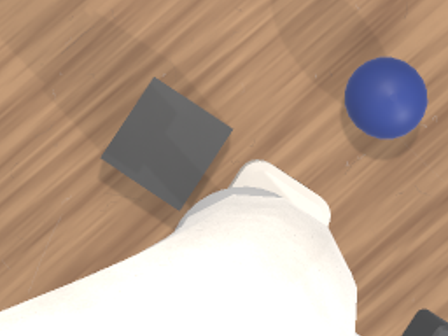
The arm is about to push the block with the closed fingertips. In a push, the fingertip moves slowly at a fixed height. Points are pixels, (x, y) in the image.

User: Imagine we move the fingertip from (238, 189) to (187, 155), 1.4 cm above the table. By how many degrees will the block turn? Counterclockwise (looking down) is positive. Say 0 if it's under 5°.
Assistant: 0
